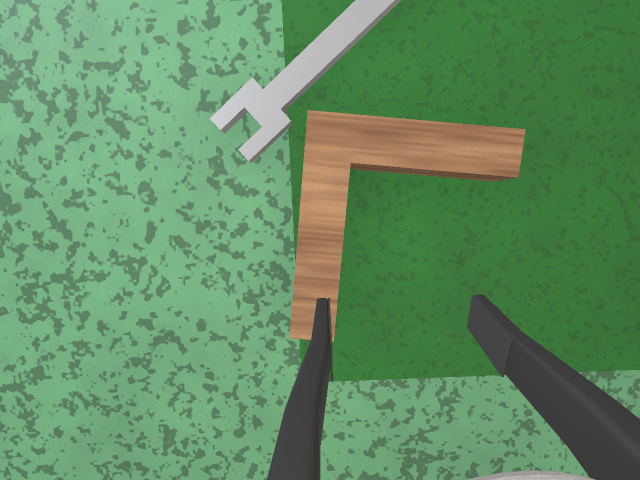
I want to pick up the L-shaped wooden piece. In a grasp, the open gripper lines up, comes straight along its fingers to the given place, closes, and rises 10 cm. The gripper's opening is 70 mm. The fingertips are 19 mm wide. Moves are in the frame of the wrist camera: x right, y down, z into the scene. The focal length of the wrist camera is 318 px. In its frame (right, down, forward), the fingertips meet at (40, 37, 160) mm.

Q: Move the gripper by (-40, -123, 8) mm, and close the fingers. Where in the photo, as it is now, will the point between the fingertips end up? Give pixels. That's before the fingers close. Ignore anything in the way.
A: (320, 76)

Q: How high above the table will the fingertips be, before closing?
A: 27 mm

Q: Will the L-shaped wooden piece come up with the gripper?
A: No.
